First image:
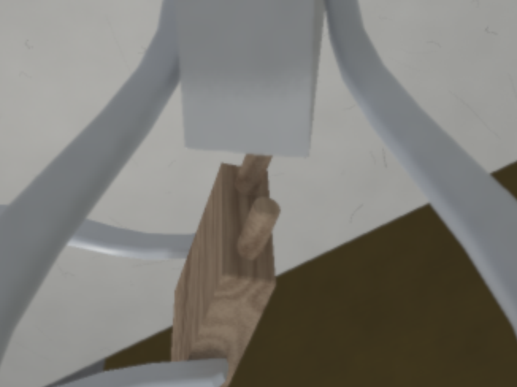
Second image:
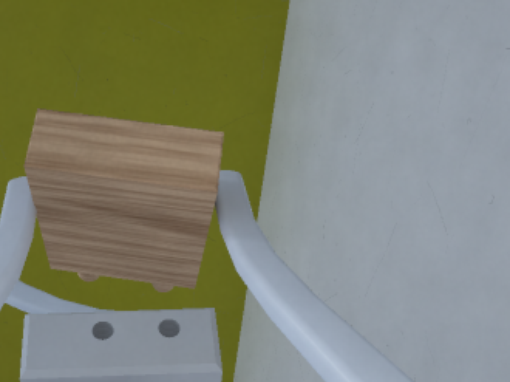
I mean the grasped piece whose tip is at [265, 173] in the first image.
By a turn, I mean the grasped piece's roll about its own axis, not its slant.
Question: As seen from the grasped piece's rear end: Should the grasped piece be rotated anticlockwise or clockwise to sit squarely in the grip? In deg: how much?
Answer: 10 deg anticlockwise
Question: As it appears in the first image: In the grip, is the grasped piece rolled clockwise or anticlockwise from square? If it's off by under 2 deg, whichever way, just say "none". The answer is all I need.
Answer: Anticlockwise
